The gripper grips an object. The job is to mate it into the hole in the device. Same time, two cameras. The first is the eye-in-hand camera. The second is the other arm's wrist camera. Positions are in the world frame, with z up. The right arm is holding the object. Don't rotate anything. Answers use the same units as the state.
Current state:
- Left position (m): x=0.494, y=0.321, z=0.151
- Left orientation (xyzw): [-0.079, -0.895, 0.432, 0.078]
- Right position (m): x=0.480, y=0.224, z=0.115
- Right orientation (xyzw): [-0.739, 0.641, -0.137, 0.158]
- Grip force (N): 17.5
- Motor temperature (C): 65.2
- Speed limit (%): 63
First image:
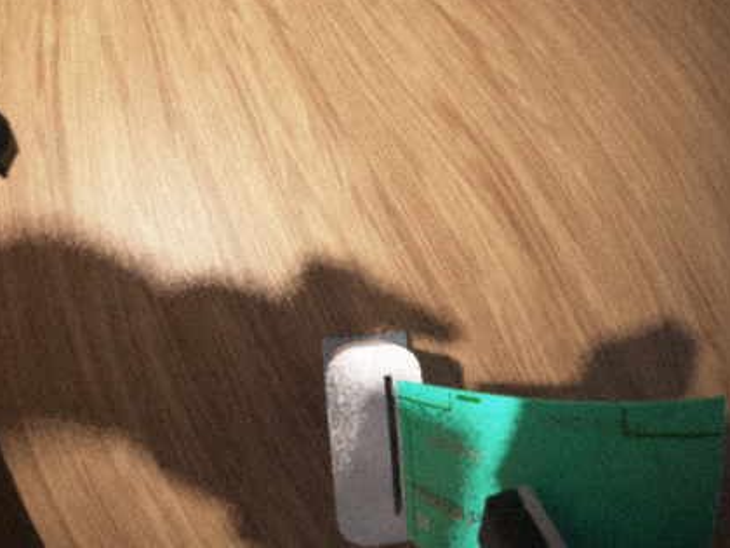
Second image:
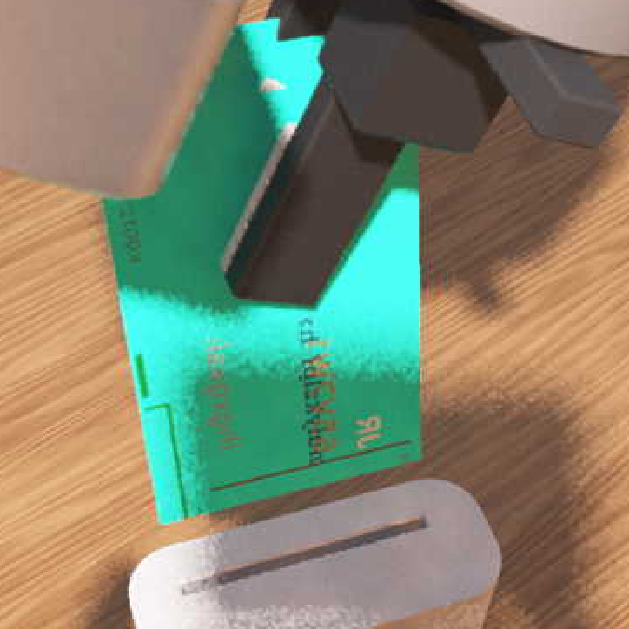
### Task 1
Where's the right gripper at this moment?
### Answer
x=0.480, y=0.224, z=0.115
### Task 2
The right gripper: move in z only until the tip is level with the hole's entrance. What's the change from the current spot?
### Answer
x=0.000, y=0.000, z=-0.025
